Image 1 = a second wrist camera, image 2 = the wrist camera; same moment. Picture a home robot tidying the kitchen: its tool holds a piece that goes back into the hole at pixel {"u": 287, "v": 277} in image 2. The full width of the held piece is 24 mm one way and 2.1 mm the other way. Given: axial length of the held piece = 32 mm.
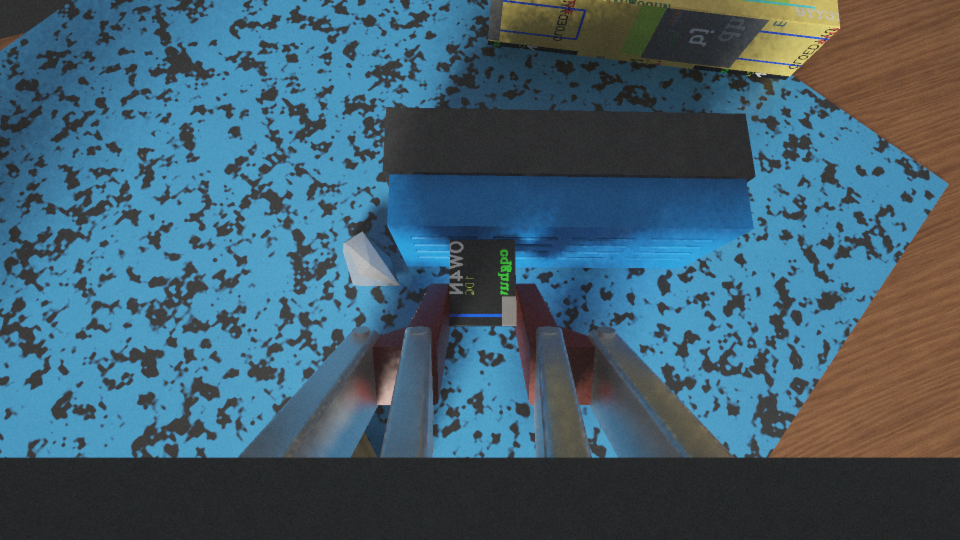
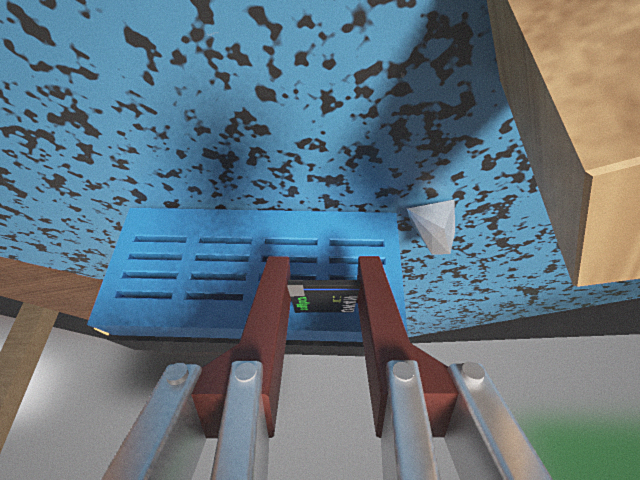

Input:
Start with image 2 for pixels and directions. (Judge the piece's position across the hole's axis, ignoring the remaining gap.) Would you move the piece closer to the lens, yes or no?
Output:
No
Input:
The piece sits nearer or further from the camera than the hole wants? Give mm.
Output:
Nearer, 17.9 mm.
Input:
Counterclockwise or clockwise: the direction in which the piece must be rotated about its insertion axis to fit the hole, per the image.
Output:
clockwise
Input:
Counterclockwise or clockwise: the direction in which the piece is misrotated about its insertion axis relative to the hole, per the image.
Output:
counterclockwise
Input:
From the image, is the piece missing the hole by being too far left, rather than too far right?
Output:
No
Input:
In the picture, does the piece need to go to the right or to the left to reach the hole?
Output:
It needs to go to the left.
